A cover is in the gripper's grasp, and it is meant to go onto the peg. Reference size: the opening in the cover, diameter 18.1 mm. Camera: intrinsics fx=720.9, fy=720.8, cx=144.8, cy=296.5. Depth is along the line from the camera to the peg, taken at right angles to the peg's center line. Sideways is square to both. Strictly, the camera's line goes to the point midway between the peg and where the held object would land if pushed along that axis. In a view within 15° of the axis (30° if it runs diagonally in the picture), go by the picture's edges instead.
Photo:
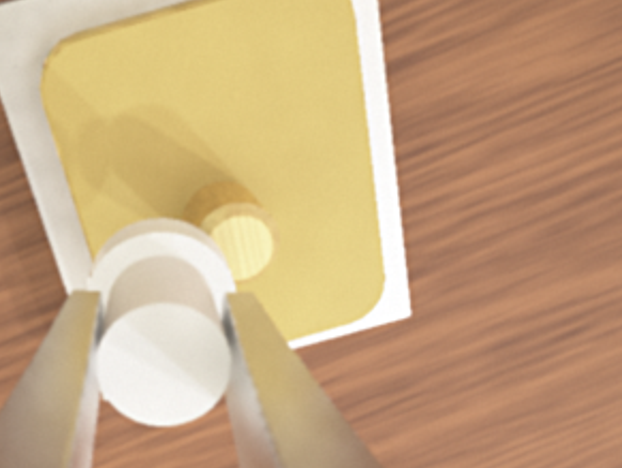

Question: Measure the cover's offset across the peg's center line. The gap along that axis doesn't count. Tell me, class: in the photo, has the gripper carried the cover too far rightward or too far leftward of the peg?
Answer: It has carried it too far leftward.

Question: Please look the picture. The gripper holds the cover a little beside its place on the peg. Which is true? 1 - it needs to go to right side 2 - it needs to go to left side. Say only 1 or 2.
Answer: 1

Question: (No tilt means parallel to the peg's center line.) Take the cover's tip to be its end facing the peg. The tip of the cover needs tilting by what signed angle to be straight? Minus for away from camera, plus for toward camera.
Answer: +7°

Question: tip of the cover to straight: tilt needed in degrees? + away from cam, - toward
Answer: -7°

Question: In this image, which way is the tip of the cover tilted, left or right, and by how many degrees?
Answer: Right, 4 degrees
